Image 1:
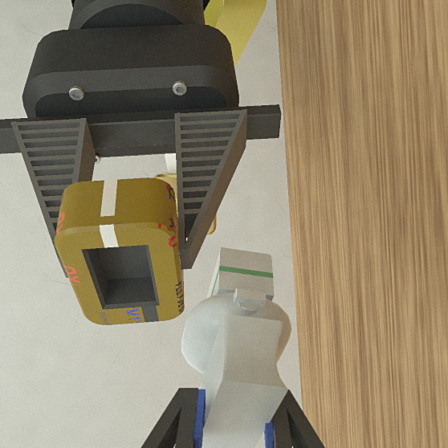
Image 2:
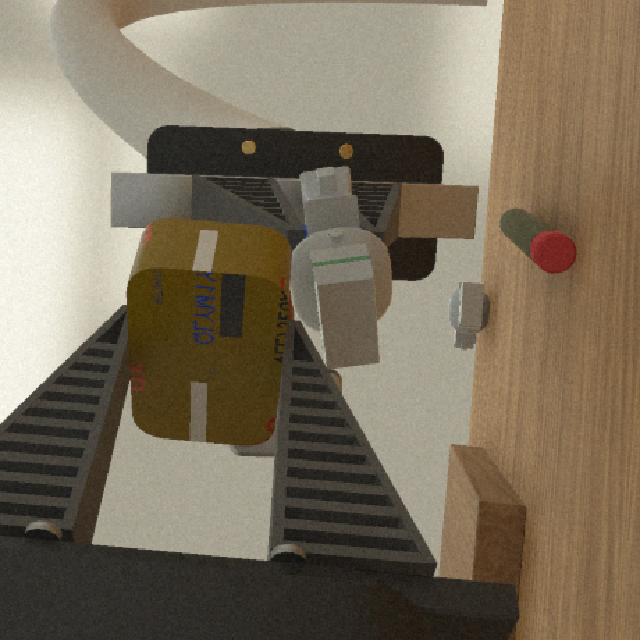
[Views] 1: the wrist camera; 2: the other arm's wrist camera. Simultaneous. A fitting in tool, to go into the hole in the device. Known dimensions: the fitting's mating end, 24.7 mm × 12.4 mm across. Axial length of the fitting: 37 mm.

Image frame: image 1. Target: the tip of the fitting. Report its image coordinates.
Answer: [235, 281]
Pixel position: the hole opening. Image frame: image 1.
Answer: [123, 279]
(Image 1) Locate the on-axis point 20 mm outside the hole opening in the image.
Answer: [119, 349]
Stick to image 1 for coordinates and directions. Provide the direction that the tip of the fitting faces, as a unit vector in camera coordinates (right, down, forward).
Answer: [0.02, -0.69, 0.73]
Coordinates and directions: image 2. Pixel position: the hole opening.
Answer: [212, 314]
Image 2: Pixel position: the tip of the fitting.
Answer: [349, 325]
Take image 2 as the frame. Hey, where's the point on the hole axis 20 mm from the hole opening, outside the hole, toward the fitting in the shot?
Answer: [222, 255]
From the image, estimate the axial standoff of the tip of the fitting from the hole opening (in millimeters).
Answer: 6.9 mm
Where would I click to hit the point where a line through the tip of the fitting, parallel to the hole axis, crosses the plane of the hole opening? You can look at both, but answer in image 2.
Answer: [349, 347]
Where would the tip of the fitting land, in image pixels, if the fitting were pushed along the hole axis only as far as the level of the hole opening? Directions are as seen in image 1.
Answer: [233, 259]
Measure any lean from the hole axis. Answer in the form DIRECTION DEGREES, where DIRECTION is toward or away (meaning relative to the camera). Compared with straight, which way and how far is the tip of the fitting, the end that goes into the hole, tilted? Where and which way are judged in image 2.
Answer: toward 4.8
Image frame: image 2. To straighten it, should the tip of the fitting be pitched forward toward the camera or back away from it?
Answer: The tip should be pitched back away from the camera.
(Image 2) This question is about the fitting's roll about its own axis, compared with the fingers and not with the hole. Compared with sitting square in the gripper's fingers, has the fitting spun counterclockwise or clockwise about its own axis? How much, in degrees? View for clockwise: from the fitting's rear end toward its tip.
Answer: Clockwise, 11.4 degrees
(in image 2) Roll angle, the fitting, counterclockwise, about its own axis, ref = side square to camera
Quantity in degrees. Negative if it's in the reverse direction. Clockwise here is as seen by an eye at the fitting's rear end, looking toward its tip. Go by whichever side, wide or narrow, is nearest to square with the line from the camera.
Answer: 4.4
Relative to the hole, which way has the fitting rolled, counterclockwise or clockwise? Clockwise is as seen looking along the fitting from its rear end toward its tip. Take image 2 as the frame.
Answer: Clockwise
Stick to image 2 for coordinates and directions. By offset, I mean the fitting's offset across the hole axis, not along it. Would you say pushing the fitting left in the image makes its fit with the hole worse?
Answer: No
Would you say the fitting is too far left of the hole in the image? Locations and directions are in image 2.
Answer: No
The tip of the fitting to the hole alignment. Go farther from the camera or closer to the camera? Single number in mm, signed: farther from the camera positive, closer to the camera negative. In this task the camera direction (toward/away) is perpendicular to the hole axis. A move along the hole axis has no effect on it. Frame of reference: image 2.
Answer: -6.5
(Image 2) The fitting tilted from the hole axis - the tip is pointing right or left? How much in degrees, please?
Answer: Right, 6.0 degrees
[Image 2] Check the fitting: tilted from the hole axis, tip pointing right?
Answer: Yes
